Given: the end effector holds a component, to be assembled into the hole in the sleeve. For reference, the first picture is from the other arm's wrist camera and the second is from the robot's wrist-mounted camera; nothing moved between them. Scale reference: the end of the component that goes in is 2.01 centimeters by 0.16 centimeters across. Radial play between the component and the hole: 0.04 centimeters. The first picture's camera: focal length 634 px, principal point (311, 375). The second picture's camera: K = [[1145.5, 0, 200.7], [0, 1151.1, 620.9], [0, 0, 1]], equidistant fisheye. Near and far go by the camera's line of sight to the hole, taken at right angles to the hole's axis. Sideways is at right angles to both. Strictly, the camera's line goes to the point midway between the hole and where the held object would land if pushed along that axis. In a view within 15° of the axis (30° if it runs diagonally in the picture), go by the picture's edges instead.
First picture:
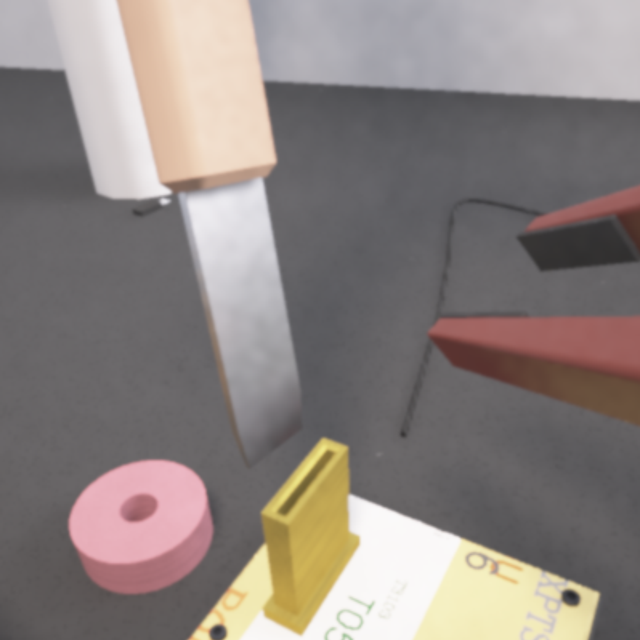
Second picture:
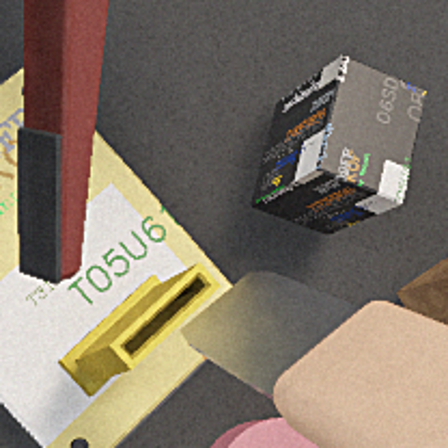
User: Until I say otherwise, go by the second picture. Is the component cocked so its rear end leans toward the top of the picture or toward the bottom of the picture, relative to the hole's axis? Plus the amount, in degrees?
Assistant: down, 17 degrees

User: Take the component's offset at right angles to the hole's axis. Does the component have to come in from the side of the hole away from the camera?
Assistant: Yes

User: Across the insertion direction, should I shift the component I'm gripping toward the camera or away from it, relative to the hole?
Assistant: I should shift it toward the camera.
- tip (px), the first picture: (276, 447)
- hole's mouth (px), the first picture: (306, 478)
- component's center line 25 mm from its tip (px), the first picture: (251, 325)
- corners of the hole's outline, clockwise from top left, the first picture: (326, 446), (335, 449), (285, 514), (275, 509)
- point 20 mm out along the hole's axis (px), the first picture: (301, 404)
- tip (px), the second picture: (216, 301)
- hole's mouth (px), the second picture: (166, 315)
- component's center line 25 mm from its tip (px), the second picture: (269, 328)
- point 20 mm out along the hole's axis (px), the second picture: (200, 300)
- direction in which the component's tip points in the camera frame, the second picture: [-0.34, -0.42, 0.84]
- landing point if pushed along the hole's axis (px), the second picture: (195, 310)
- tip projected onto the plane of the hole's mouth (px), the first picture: (280, 488)

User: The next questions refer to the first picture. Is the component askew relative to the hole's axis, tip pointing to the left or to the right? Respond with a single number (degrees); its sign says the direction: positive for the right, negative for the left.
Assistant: +5

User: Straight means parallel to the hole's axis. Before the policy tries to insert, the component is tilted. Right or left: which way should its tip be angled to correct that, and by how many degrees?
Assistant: Left, 5 degrees
